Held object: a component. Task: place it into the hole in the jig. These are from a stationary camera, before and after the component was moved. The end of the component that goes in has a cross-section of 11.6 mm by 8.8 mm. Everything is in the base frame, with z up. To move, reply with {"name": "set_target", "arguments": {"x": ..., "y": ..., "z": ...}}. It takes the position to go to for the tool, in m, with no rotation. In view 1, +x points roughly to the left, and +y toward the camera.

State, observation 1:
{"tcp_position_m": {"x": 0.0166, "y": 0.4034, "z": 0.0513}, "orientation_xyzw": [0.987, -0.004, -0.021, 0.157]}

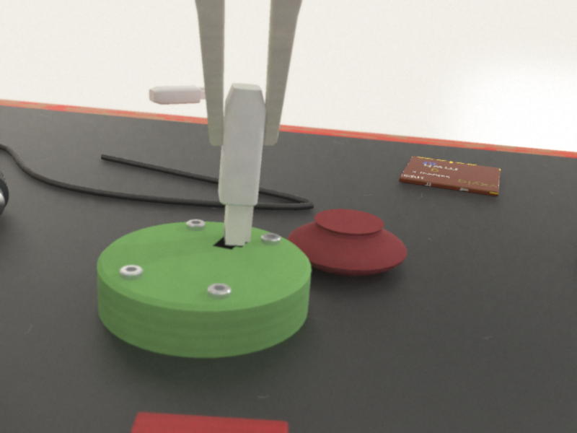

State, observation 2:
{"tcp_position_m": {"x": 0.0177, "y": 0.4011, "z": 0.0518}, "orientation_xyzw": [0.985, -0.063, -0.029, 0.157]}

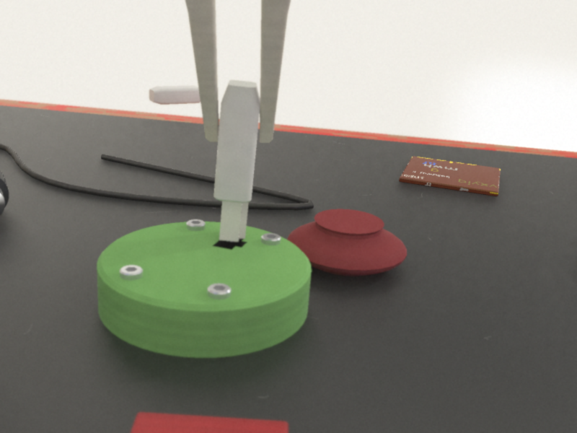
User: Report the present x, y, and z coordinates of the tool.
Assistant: {"x": 0.0177, "y": 0.4011, "z": 0.0518}
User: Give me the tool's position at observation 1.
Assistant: {"x": 0.0166, "y": 0.4034, "z": 0.0513}
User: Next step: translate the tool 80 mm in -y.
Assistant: {"name": "set_target", "arguments": {"x": 0.0177, "y": 0.3211, "z": 0.0518}}
